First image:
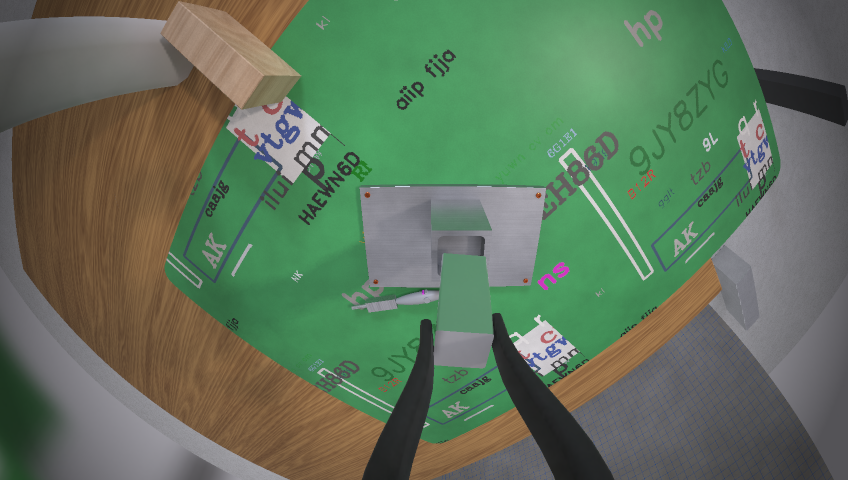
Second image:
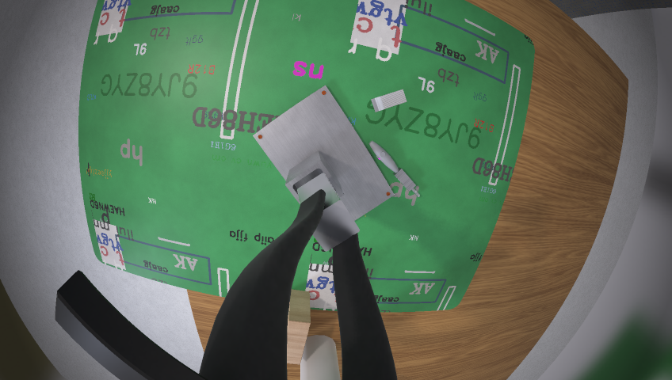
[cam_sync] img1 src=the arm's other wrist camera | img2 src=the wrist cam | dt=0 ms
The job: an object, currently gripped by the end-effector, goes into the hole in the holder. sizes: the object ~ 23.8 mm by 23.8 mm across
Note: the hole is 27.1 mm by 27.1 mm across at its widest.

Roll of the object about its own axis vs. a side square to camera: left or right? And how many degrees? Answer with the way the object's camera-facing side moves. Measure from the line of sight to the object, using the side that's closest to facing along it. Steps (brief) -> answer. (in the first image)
Across its leading end, its midline runs from (440, 270) to (483, 273)
Square to the camera, that would run from (440, 272) to (483, 272)
So it's rolled about 6° right
Answer: 6° right
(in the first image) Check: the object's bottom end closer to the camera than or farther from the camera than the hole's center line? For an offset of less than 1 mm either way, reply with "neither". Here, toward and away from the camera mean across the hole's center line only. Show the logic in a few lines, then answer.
The first image: leading end at (462, 272), hole at (460, 256)
The second image: leading end at (318, 193), hole at (314, 189)
Let g be the gap along the axis, d the offset away from the first image's camera, and s the offset to the right in the first image
s ≈ -0.6 mm
In the first image it looks 8.6 mm out along the axis: 0.51 g + 0.86 d = 8.6
In the second image it looks 2.8 mm out along the axis: 0.31 g - 0.62 d - 0.72 s = 2.8
Solving: g = 12.6 mm, d = 2.5 mm
Answer: farther
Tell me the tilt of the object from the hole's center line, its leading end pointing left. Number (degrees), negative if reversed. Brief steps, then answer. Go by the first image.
Leading end at (462, 272)
50 mm back along its center line: (462, 340)
If it were straight, that would be at (471, 334)
The difference has a component of 10.3 px left
At about 2.31 px/mm, that's 10.3 / 2.31 = 4.5 mm
Its back end leans asin(4.5 / 50) = 5° that way, so its leading end points right
Answer: -5
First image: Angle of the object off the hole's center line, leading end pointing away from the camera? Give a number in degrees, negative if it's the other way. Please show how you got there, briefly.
Leading end at (462, 272)
50 mm back along its center line: (462, 340)
If it were straight, that would be at (471, 334)
The difference has a component of 4.9 px farther from the camera
At about 1.61 px/mm, that's 4.9 / 1.61 = 3.0 mm
Its back end leans asin(3.0 / 50) = 3° that way, so its leading end points closer to the camera
Answer: -3
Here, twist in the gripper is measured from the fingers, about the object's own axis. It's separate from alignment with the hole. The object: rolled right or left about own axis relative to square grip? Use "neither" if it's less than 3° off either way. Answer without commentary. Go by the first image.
right
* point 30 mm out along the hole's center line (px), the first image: (465, 286)
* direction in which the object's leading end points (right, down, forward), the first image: [0.09, -0.52, 0.85]
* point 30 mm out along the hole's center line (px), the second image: (316, 203)
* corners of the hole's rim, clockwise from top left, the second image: (291, 185), (319, 166), (338, 193), (310, 211)
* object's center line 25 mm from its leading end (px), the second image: (323, 205)
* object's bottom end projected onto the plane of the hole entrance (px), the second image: (317, 188)
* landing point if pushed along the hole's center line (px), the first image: (460, 260)
